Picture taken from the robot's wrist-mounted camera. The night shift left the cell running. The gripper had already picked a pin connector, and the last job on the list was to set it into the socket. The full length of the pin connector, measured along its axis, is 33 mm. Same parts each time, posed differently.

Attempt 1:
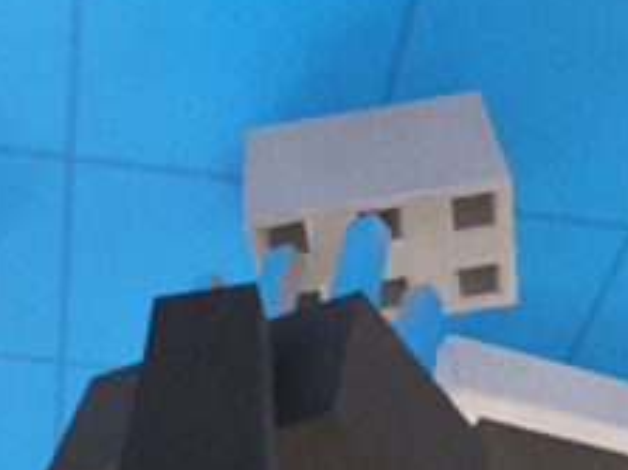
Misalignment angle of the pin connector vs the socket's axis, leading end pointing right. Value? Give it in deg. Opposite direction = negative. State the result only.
15
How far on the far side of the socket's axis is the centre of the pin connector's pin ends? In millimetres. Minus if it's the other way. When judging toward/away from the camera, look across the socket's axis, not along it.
-4
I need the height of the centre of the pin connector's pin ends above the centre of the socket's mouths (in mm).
7 mm

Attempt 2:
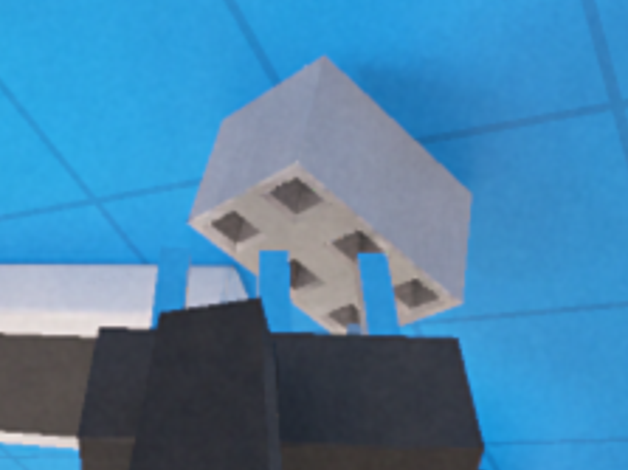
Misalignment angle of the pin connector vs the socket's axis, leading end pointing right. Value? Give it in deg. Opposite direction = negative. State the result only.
-11
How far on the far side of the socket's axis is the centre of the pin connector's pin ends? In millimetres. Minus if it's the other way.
-6
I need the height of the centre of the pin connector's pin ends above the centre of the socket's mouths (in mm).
12 mm

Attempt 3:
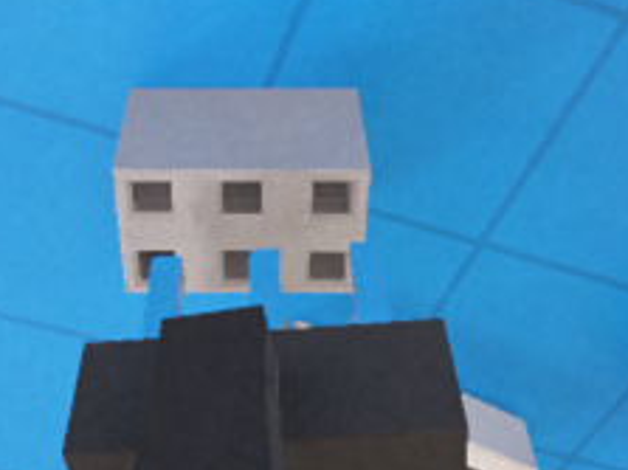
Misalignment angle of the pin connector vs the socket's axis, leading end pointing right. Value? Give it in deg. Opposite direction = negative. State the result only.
0
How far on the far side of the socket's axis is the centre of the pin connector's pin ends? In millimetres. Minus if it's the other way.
0
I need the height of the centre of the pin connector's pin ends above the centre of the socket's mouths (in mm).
12 mm

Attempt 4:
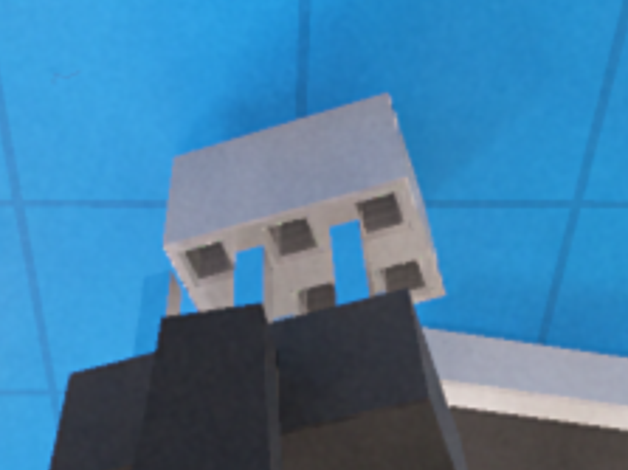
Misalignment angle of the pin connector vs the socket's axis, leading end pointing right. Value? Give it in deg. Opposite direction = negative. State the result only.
0
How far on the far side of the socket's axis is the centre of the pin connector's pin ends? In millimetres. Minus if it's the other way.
-5
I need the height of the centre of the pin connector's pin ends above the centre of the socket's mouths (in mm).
9 mm
